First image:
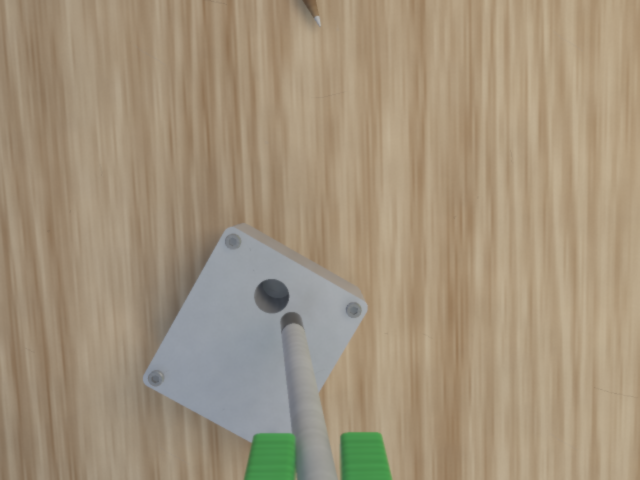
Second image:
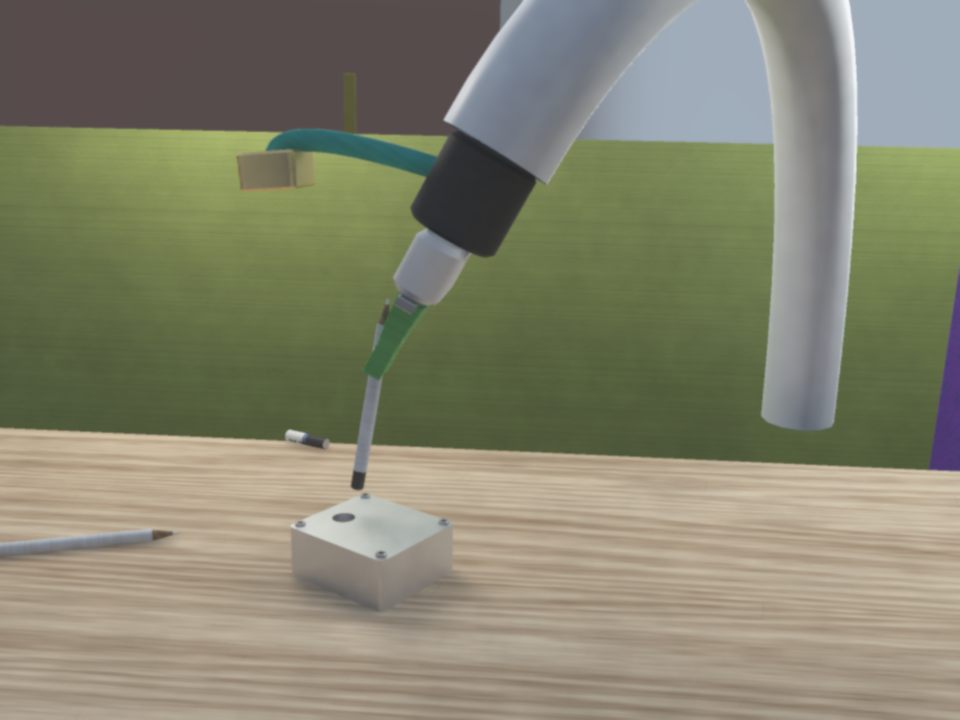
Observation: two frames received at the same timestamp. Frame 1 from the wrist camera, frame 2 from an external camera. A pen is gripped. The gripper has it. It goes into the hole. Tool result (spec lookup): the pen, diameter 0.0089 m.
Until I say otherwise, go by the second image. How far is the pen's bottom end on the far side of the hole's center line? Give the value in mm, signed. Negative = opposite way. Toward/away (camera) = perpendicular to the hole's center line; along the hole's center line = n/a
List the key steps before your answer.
The second image: leading end at (356, 488), hole at (343, 517)
The first image: leading end at (291, 321), hole at (271, 296)
Let g be the gap along the axis, d the offset away from the second image's camera, and s the offset to the right in the second image
s ≈ 8.8 mm
In the second image it looks 18.3 mm out along the axis: 0.92 g + 0.4 d = 18.3
In the first image it looks 11.2 mm across the axis (right is positive): 0.78 d + 0.63 s = 11.2
Solving: g = 16.7 mm, d = 7.3 mm
Final answer: +7.3
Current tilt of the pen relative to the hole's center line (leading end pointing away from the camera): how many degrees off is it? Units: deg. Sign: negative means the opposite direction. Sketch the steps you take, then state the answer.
If it were straight, the pen would be seen about 68° from end-on
It's seen about 73° from end-on
Its rear end leans 73 - 68 = 5° away from the camera, so its leading end points towards the camera
Final answer: -5
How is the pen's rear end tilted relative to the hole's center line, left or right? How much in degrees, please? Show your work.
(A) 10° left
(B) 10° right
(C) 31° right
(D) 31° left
Leading end at (356, 488)
50 mm back along its center line: (369, 415)
If it were straight, that would be at (356, 416)
The difference has a component of 13.1 px right
At about 1.56 px/mm, that's 13.1 / 1.56 = 8.4 mm
Its rear end leans asin(8.4 / 50) = 10° that way, so its leading end points left
Final answer: B
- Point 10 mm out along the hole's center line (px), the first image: (269, 301)
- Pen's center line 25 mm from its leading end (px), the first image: (295, 349)
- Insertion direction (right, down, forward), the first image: [-0.01, -0.09, 1.00]
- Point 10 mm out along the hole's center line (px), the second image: (343, 503)
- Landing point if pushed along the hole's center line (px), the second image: (357, 512)
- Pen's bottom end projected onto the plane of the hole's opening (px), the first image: (293, 311)
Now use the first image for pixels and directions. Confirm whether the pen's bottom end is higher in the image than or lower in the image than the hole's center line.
Lower
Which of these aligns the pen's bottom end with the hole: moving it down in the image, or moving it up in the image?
Up
